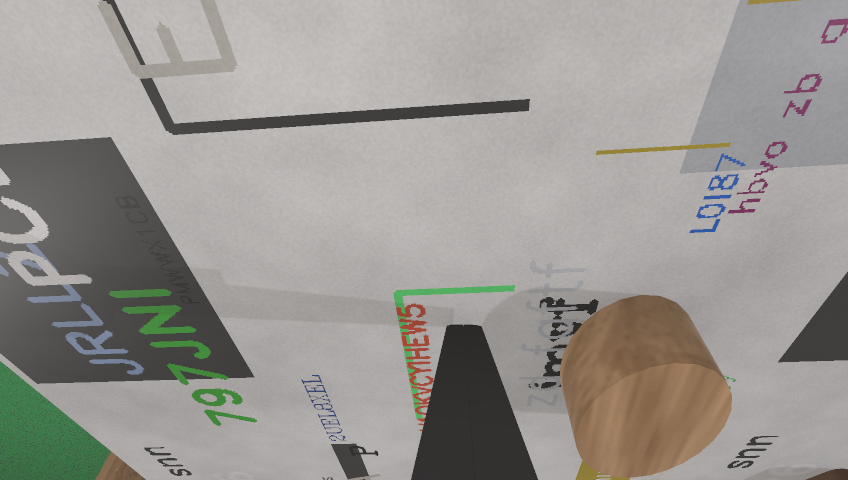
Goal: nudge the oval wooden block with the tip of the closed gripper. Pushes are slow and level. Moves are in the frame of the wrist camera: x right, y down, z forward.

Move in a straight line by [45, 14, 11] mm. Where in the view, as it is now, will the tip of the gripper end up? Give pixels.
[601, 369]

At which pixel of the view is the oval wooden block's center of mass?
[635, 395]

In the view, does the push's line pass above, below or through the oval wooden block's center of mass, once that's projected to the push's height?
Through it

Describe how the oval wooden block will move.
It slides along with almost no turn.

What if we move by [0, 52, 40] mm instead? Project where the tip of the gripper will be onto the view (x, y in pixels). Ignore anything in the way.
[453, 445]

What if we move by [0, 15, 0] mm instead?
[463, 383]
